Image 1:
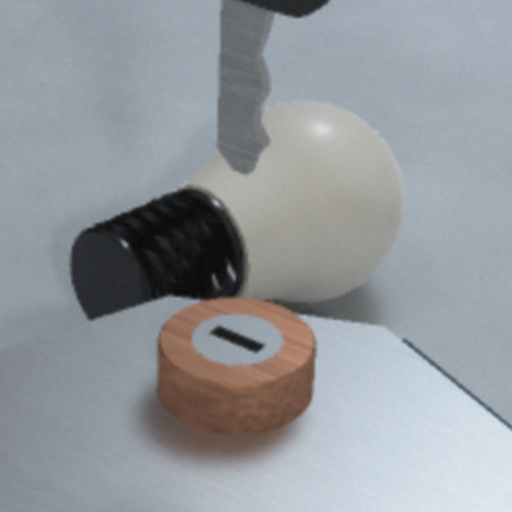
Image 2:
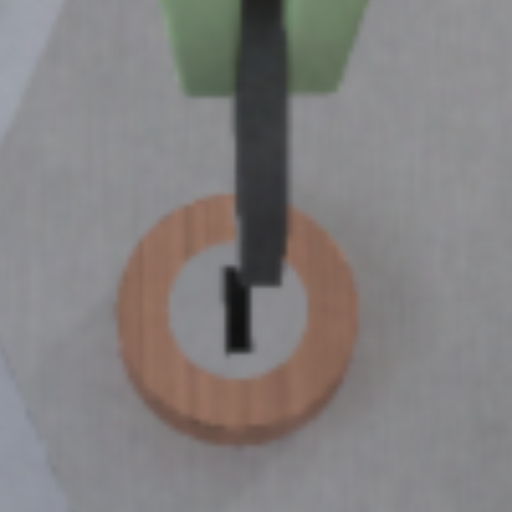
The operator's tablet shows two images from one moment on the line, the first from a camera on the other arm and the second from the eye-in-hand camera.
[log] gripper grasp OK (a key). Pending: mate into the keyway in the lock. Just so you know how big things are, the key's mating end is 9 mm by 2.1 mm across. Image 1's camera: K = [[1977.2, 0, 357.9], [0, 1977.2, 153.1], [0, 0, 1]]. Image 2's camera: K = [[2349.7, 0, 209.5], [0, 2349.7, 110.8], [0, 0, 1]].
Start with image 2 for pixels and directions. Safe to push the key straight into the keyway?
Yes. It's lined up and straight, so guide it straight in.
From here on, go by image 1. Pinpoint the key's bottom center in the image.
[243, 170]
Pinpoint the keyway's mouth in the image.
[237, 339]
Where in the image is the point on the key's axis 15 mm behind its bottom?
[246, 84]
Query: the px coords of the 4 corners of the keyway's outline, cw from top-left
[208, 333], [218, 325], [266, 345], [256, 353]
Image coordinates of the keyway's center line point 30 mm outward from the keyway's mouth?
[243, 181]
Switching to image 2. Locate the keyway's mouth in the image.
[237, 309]
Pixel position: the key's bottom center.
[245, 230]
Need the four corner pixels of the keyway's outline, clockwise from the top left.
[222, 265], [249, 265], [252, 354], [225, 354]
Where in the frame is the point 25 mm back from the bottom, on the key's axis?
[252, 152]
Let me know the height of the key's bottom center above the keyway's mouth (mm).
32.1
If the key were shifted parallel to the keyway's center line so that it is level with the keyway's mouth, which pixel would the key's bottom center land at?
[240, 307]
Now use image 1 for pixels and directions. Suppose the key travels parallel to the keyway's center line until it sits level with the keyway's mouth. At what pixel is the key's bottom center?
[237, 340]
